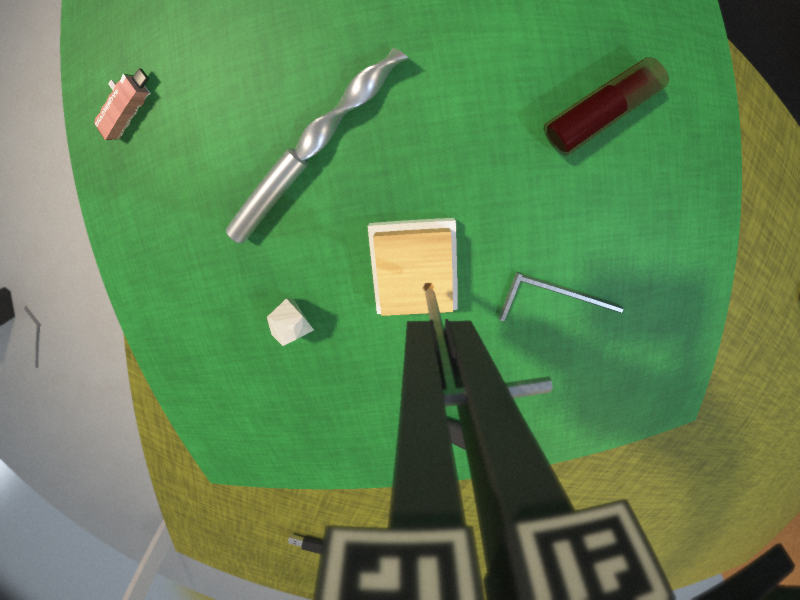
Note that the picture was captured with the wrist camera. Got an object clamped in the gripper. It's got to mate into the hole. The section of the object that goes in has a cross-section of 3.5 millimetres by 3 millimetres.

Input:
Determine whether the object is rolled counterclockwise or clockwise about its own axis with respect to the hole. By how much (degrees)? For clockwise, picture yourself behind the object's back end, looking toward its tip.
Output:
Hard to tell from this view: somewhere between 22° clockwise and 7° counterclockwise. A closer look or another angle would help.
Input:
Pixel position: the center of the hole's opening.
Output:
(428, 287)
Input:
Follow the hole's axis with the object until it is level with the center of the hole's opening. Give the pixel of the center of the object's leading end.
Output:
(428, 281)
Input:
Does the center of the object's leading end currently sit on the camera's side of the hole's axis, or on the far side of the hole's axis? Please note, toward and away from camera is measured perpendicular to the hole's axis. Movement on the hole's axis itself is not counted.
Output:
camera's side
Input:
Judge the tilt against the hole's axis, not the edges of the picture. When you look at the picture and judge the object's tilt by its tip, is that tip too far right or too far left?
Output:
The tip is too far left.
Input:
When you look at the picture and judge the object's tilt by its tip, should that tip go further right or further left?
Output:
The tip should go further right.
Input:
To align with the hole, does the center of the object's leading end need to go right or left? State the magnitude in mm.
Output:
0.3 mm left
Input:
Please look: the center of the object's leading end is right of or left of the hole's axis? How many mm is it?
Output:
0.3 mm right
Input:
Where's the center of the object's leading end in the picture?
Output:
(429, 292)
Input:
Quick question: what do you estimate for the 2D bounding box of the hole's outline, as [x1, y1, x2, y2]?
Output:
[423, 283, 433, 292]
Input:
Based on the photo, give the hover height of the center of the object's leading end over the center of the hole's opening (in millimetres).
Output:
11.8
